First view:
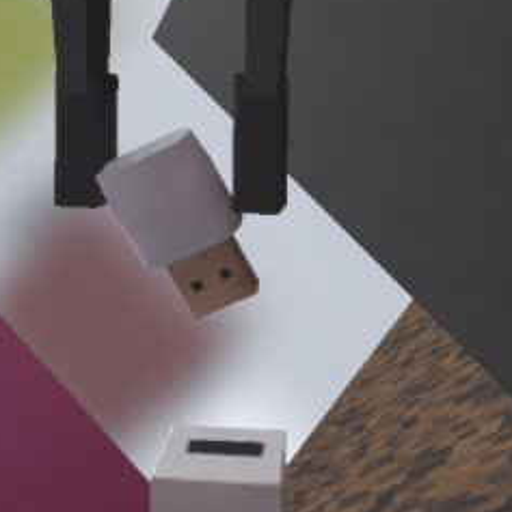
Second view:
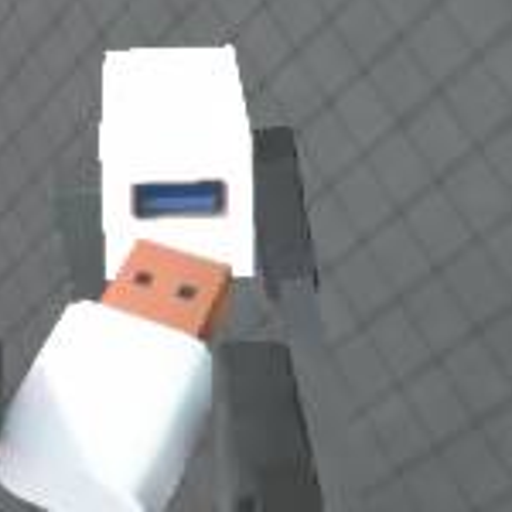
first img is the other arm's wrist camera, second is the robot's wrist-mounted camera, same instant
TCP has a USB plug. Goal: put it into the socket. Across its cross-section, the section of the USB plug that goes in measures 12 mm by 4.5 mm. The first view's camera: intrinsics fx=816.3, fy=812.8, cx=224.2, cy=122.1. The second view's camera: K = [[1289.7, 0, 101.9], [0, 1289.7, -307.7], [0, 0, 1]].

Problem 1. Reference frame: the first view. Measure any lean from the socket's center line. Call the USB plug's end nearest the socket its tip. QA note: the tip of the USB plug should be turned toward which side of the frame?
Left
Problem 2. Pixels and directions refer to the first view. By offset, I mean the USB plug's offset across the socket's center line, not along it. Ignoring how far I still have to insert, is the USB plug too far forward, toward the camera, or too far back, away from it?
It's too far back.
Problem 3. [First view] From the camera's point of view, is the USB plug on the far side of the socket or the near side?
The far side
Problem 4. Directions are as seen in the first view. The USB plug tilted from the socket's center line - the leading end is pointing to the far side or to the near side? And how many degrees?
14 degrees to the far side
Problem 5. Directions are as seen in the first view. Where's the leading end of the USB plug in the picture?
[228, 299]
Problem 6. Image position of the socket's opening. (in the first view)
[224, 448]
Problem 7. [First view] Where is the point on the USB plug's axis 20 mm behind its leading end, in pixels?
[172, 203]
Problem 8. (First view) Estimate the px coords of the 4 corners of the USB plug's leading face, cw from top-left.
[198, 305], [259, 280], [258, 293], [195, 319]
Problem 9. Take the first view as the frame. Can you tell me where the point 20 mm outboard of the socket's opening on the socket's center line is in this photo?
[224, 330]
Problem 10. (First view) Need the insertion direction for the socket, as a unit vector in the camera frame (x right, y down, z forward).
[0.00, 1.00, 0.05]
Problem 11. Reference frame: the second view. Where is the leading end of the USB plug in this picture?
[185, 263]
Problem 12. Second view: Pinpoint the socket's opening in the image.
[179, 199]
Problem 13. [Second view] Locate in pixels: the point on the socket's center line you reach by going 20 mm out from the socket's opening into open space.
[184, 283]
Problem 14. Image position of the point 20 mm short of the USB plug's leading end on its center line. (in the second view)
[111, 405]
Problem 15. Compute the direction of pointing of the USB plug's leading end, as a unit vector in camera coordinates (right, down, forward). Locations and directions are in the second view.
[0.44, -0.38, 0.82]
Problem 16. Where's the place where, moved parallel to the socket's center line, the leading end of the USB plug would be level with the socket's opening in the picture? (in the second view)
[178, 166]
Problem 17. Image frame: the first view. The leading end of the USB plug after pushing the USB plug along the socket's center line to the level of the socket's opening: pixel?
[228, 435]
